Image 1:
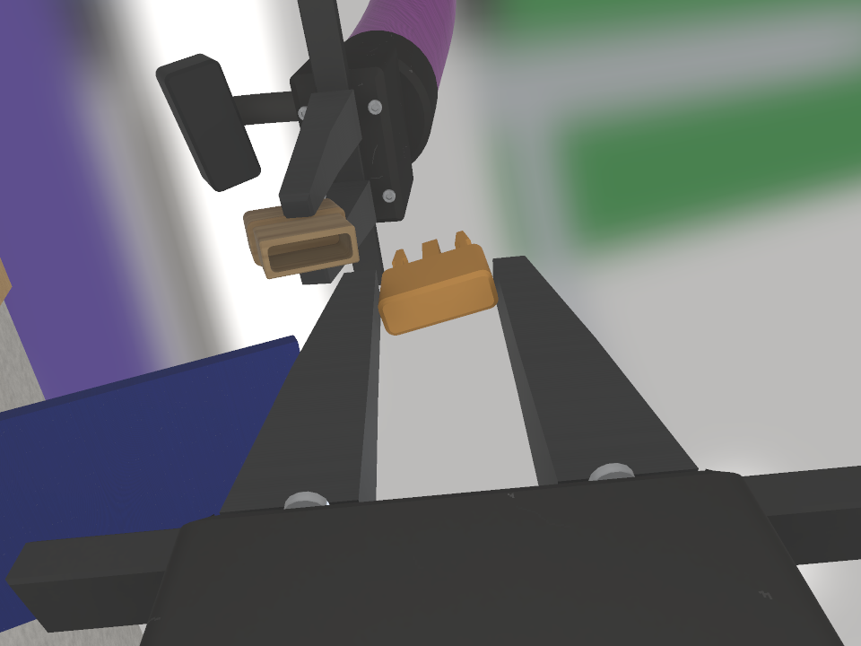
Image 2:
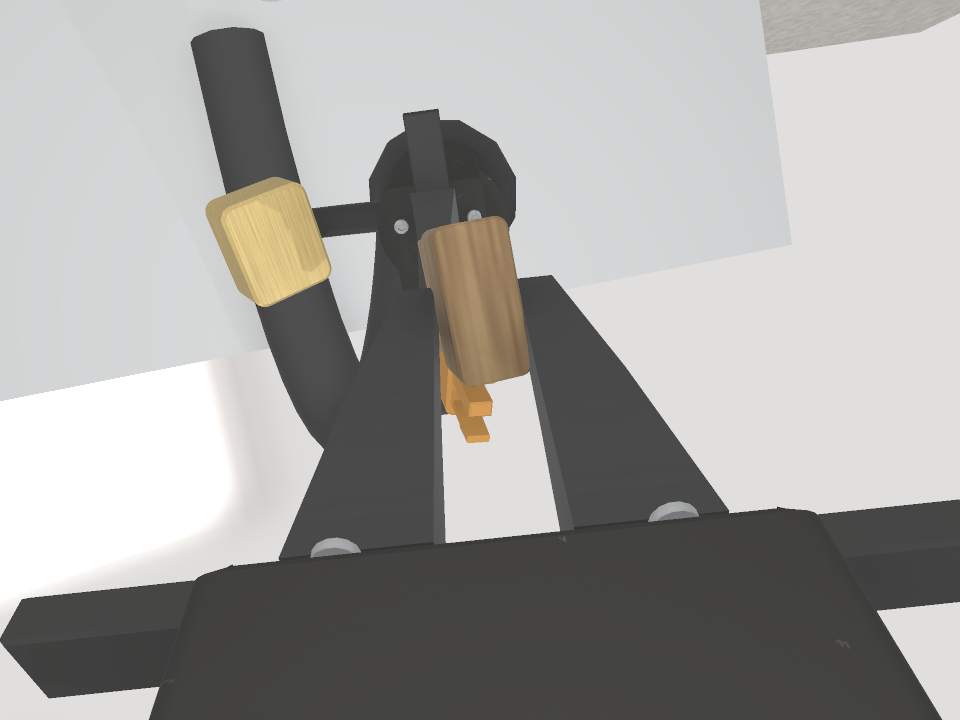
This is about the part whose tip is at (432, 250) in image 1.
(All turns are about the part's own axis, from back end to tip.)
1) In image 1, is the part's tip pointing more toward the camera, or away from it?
Away
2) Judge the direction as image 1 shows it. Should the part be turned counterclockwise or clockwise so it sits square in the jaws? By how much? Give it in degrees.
12 deg clockwise
